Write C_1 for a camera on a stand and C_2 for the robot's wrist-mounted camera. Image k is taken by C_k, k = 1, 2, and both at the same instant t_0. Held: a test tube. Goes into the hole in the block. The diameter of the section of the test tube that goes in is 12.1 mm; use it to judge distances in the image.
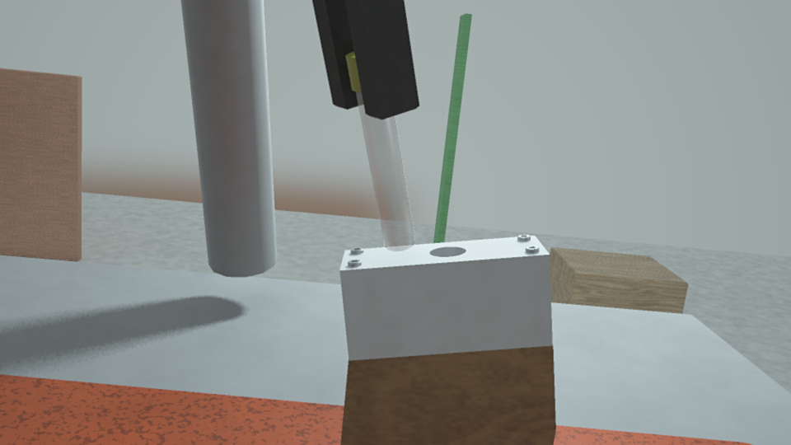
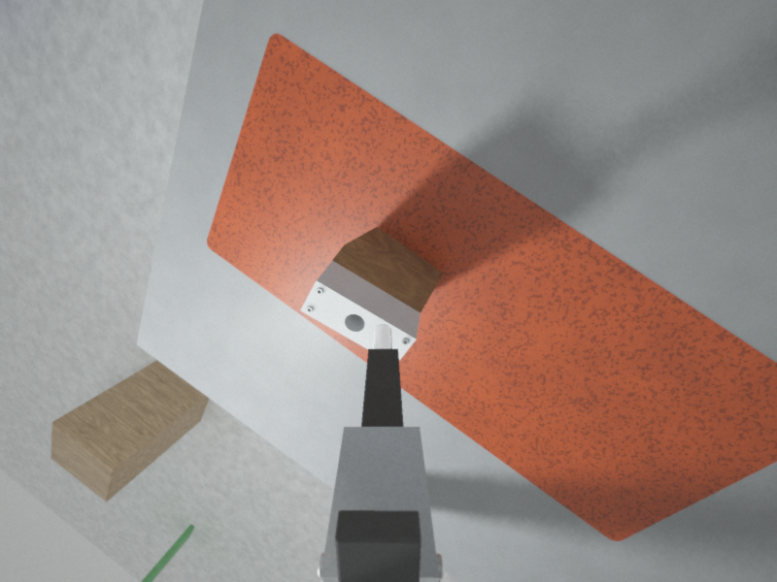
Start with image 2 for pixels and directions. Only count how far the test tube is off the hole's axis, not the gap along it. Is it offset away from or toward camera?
Toward
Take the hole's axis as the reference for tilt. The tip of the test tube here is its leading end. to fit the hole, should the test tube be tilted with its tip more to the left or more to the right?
right
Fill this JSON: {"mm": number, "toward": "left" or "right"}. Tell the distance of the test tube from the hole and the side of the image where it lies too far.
{"mm": 20.5, "toward": "right"}
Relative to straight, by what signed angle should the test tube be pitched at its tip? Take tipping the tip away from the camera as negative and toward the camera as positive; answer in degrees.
+10°
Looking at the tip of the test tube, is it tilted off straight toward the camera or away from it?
Away
